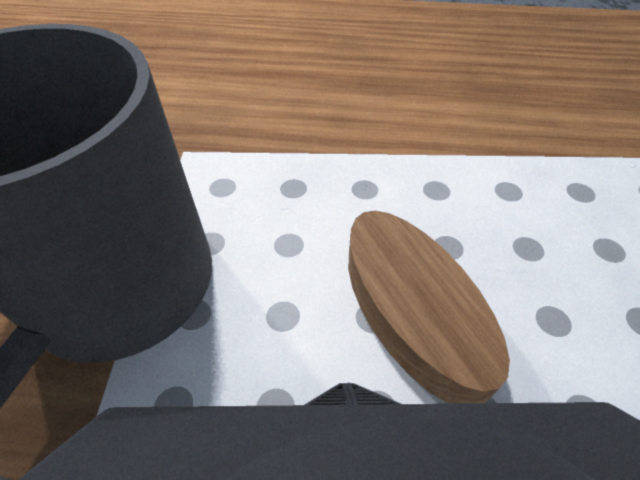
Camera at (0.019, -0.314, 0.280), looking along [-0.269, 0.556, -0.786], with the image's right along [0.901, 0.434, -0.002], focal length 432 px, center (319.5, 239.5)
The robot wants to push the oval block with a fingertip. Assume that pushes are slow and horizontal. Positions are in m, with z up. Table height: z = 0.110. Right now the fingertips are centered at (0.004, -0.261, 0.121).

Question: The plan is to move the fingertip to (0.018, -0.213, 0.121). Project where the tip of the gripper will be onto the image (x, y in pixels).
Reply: (422, 303)

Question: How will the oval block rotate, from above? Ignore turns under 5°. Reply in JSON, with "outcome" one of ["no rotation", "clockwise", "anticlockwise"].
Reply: {"outcome": "anticlockwise"}
